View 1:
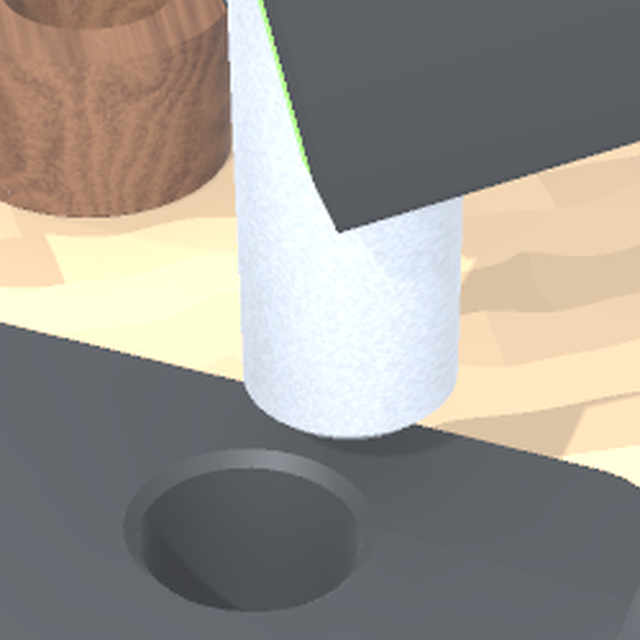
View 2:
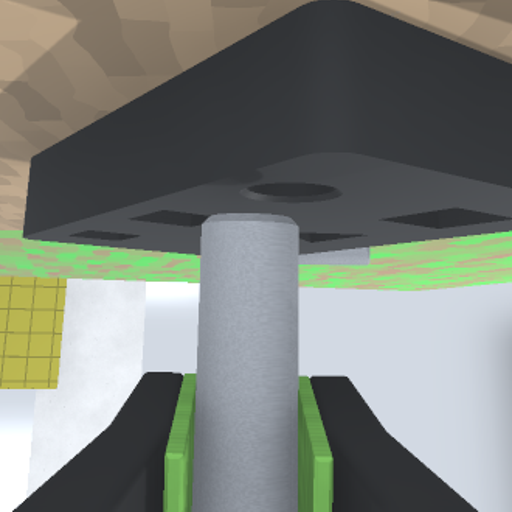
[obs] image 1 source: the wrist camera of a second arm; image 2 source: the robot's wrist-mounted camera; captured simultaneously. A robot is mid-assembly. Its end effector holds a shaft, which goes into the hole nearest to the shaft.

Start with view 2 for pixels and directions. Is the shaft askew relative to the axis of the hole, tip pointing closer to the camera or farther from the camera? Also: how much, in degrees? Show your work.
If it were straight, the shaft would be seen about 81° from end-on
It's seen about 84° from end-on
Its tail end leans 84 - 81 = 3° farther from the camera, so its tip points closer to the camera
=> closer, 3°
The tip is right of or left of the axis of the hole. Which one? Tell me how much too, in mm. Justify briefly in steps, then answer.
Tip at [250, 217], hole at [291, 193]
Gap along the axis ≈ 6.4 mm
Pushed straight in, it lands at [250, 181]
Its miss has a component of 40.4 px left
Scale that way ≈ 5.43 px/mm
Offset = 40.4 / 5.43 = 7.4 mm
=> left, 7.4 mm
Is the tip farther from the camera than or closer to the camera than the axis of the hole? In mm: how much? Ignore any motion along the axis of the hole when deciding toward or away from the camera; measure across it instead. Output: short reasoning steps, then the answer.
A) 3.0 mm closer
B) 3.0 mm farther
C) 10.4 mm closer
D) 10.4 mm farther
View 2: tip at [250, 217], hole at [291, 193]
View 1: tip at [350, 384], hole at [249, 527]
Let g be the gap along the axis, d the offset away from view 2's camera, and s the offset to the right in view 2
s ≈ -7.4 mm
In view 2 it looks 4.2 mm out along the axis: 0.98 g + 0.19 d + 0.01 s = 4.2
In view 1 it looks 7.6 mm across the axis (right is positive): -0.95 d + 0.31 s = 7.6
Solving: g = 6.4 mm, d = -10.4 mm
=> C
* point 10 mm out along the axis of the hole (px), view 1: [252, 425]
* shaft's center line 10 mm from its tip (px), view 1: [349, 279]
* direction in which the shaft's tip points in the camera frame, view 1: [0.06, 0.75, 0.66]
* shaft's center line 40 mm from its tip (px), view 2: [245, 467]
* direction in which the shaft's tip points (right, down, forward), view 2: [0.02, -0.97, 0.22]
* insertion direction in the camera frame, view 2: [0.02, -0.96, 0.27]
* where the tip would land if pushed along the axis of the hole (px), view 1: [346, 447]
